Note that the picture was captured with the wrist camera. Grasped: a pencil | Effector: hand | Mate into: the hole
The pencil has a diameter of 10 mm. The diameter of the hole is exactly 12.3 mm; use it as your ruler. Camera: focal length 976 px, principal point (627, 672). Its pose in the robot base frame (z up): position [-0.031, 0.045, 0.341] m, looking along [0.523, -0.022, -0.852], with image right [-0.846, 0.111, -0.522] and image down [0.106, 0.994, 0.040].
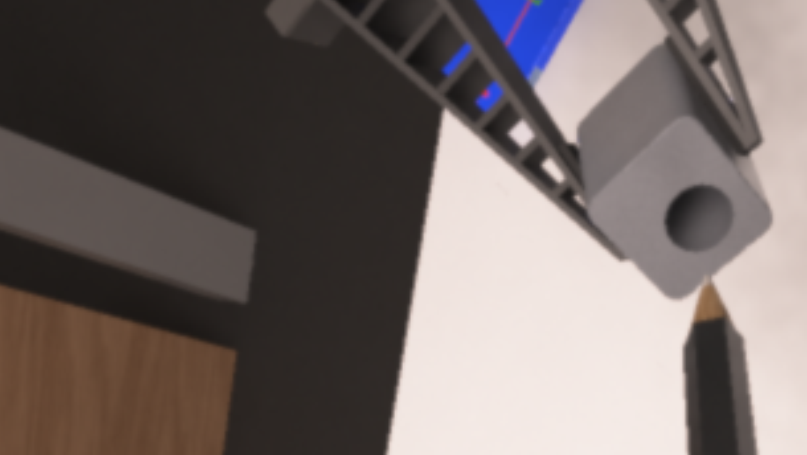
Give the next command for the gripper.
Swing the pencil's back end 5° right and 4° to the far side, pivoting on its leading end. Shift the pencil 1.3 mm right and 4.9 mm to the near side. Then guide it straight in.

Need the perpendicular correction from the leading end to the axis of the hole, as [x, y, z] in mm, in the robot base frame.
[-2.2, -2.9, 3.5]

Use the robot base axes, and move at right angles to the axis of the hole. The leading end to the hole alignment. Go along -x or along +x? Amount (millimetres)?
-x, 2.2 mm

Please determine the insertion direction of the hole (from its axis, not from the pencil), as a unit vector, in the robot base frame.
[0.31, -0.82, -0.48]

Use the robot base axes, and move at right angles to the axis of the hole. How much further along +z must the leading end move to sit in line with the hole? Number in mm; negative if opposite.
3.5

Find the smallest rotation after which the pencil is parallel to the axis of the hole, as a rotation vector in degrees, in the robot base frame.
[-5, -4, 3]
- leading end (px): (707, 277)
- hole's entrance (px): (699, 219)
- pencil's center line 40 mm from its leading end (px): (719, 417)
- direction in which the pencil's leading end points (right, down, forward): [0.01, -0.78, 0.63]
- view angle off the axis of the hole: 30°
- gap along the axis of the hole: 10.0 mm
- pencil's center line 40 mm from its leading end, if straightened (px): (747, 426)
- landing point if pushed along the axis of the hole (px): (699, 246)
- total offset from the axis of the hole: 5.0 mm
